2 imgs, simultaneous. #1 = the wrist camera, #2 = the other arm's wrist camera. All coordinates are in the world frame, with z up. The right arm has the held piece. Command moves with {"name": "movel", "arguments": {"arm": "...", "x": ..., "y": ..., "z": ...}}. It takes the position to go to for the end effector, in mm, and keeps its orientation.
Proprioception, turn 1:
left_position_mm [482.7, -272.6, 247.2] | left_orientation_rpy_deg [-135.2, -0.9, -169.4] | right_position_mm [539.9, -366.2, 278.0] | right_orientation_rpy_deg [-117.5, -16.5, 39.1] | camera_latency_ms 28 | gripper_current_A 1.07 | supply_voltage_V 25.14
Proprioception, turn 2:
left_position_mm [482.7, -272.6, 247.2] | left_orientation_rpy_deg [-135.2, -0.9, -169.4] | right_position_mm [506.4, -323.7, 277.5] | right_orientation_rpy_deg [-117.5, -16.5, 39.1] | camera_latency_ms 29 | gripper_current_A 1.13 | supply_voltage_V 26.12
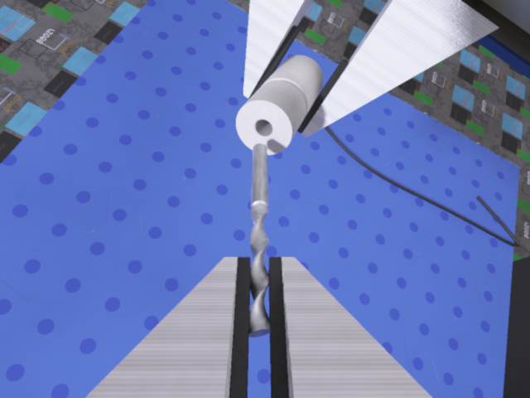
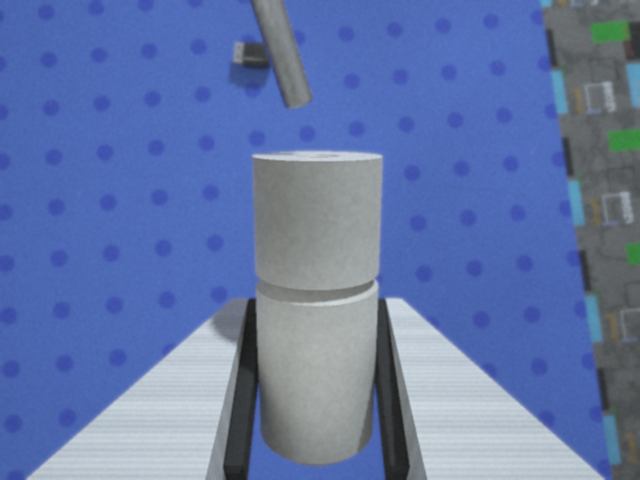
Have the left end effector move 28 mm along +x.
{"name": "movel", "arguments": {"arm": "left", "x": 510.7, "y": -272.6, "z": 247.2}}
